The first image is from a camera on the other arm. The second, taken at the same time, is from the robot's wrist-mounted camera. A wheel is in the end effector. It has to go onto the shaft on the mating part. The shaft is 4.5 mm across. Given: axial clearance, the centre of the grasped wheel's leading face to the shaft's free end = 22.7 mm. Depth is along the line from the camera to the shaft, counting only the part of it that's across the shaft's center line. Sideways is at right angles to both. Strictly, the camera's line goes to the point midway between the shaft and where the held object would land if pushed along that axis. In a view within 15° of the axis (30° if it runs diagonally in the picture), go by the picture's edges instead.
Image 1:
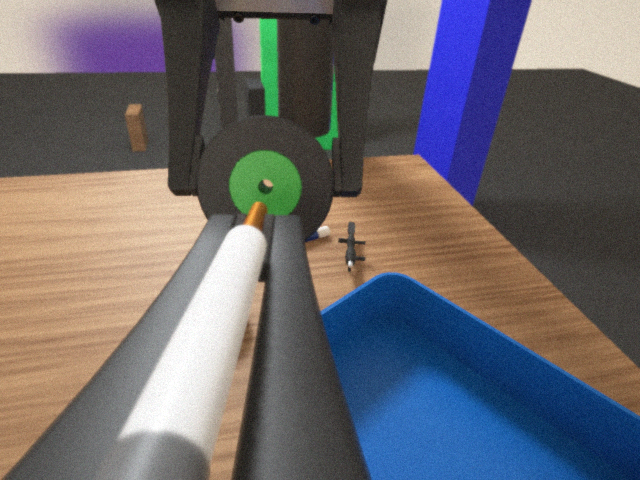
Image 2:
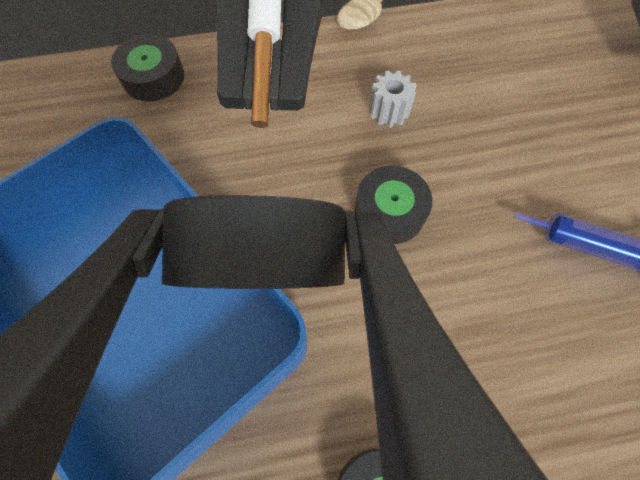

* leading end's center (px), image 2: (257, 207)
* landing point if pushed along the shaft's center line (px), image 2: (261, 122)
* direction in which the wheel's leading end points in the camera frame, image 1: [0.04, 0.25, -0.97]
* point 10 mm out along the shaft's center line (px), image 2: (257, 160)
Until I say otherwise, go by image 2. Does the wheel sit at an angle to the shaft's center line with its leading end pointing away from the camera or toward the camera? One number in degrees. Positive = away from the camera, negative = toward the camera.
-6
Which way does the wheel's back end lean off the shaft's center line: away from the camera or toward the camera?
away
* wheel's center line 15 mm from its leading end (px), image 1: (269, 181)
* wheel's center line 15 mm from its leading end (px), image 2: (256, 267)
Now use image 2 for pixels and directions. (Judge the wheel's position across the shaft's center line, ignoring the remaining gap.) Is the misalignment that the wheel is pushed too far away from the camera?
No
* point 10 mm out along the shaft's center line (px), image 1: (263, 200)
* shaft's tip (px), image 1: (259, 209)
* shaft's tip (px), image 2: (259, 124)
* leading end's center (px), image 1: (265, 186)
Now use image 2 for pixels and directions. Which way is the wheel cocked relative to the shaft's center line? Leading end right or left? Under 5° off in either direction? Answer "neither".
neither
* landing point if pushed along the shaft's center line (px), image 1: (257, 206)
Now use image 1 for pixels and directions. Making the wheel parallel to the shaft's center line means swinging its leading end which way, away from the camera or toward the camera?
away
